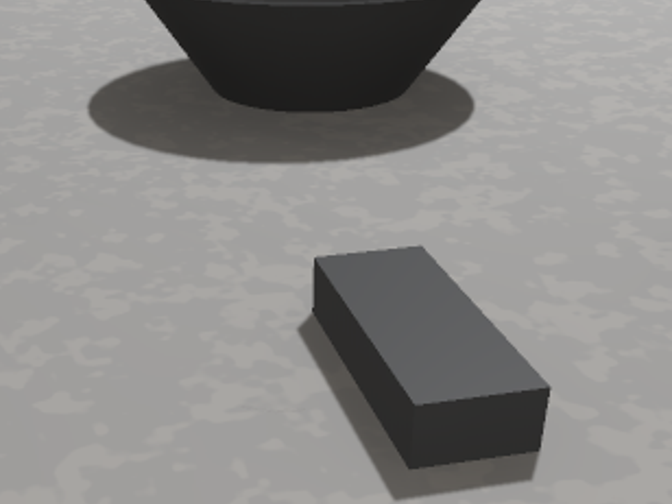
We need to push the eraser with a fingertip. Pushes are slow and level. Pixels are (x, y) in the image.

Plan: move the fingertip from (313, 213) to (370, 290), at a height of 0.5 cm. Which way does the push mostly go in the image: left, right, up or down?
down

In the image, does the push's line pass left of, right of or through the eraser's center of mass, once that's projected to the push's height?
Through it

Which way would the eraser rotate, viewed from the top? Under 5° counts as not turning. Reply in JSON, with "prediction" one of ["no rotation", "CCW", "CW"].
{"prediction": "no rotation"}
